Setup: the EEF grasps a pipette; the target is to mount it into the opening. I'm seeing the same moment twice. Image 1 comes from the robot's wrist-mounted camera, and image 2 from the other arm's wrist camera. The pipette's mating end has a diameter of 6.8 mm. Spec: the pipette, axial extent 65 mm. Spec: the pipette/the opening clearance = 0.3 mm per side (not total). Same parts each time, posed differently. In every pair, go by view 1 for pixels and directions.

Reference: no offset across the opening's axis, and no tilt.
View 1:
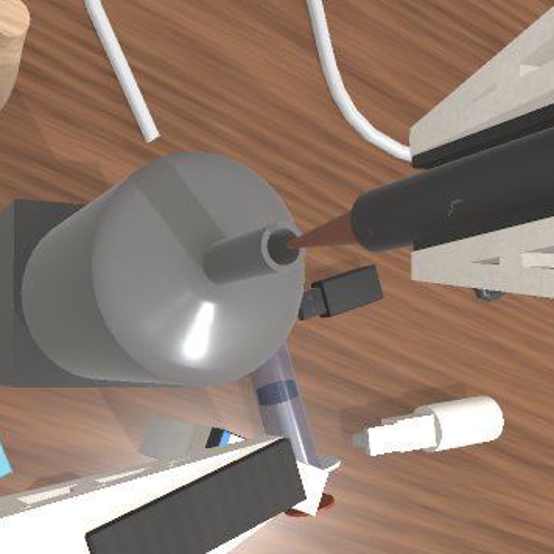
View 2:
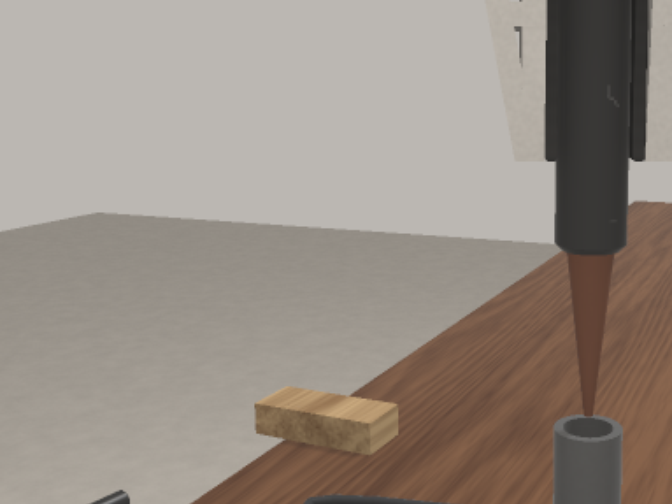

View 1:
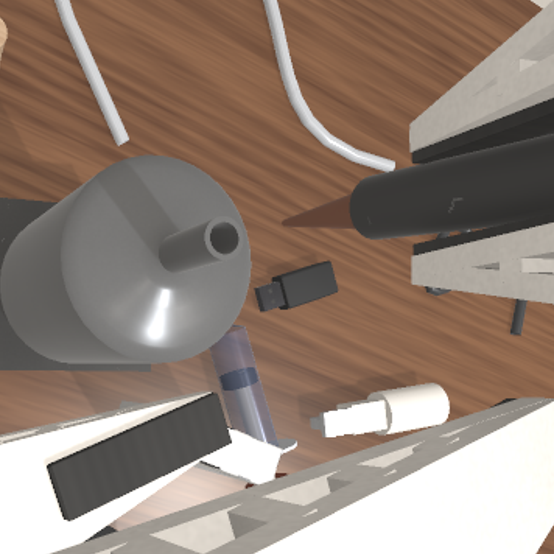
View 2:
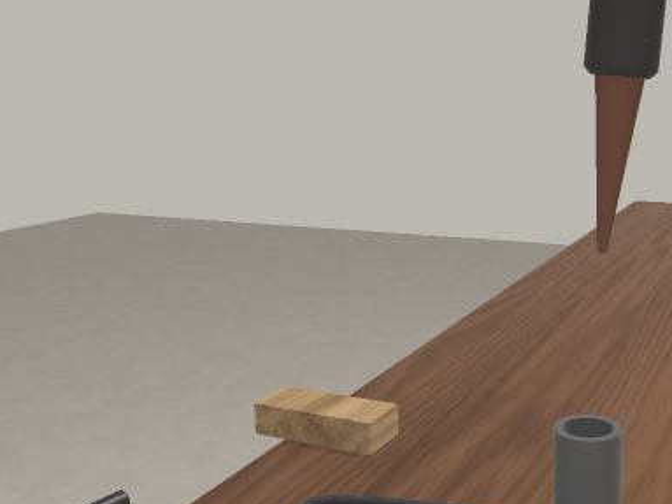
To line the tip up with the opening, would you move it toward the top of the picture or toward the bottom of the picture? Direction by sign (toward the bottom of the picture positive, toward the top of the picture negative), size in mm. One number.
-0.9

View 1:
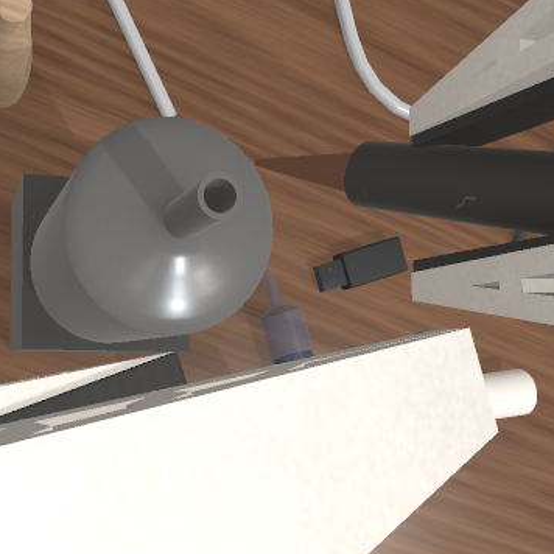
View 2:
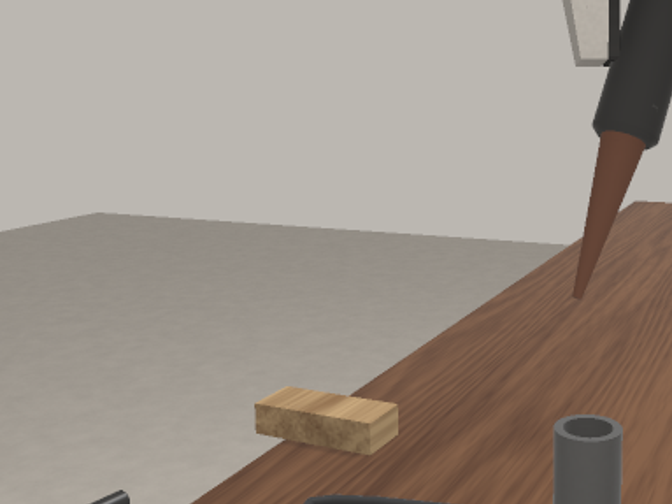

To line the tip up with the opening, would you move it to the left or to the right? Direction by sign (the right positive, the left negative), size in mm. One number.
0.0

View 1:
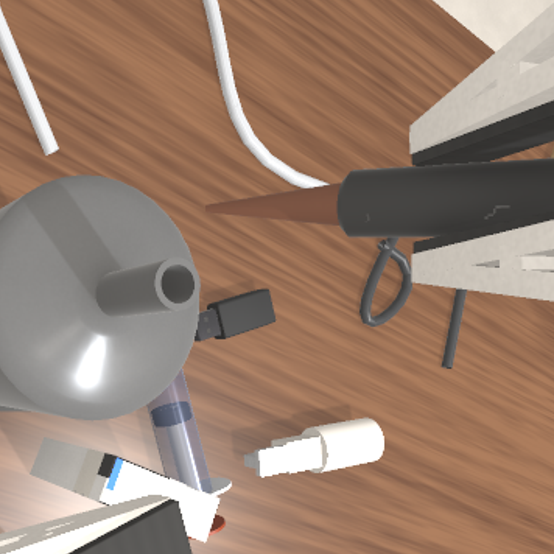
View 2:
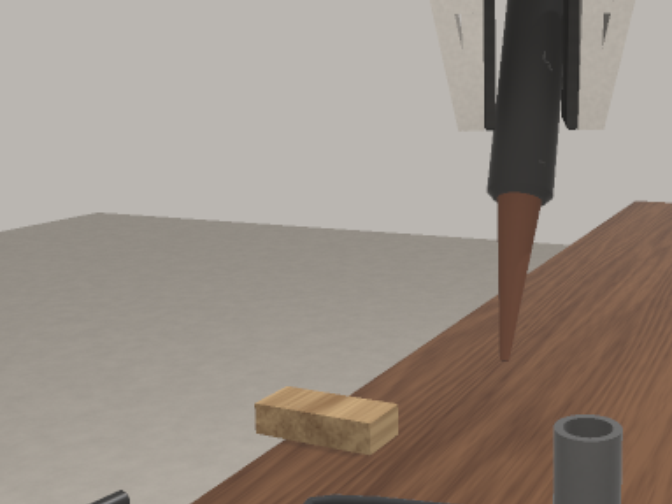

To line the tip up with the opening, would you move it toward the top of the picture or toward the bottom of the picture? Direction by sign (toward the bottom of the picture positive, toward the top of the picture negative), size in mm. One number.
+11.9

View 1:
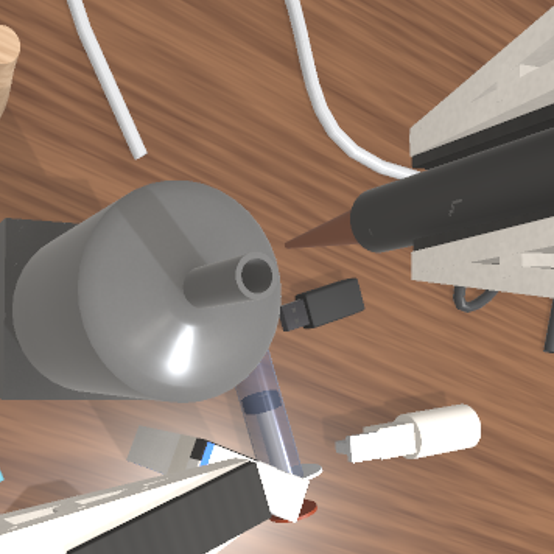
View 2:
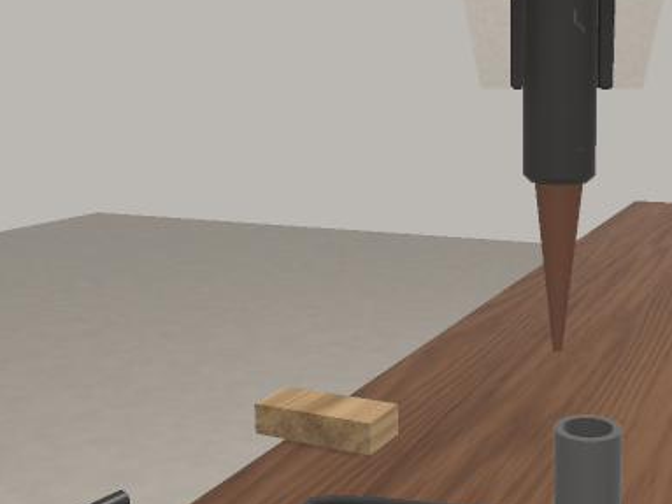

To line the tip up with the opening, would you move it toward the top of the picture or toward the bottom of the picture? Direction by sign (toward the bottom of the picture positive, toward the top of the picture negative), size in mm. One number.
+4.5
